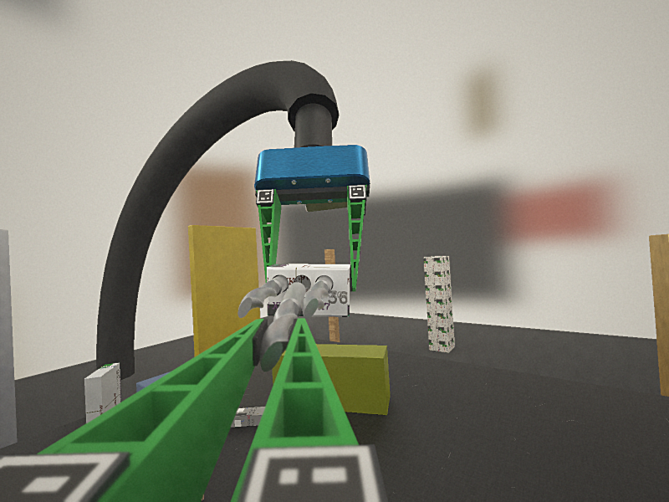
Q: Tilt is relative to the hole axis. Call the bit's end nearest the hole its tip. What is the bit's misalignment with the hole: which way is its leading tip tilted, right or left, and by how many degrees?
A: Left, 5 degrees
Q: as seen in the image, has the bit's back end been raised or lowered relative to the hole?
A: it's been lowered.
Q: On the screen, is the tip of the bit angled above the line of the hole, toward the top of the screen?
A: Yes
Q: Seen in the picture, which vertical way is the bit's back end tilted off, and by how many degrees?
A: Down, 2°
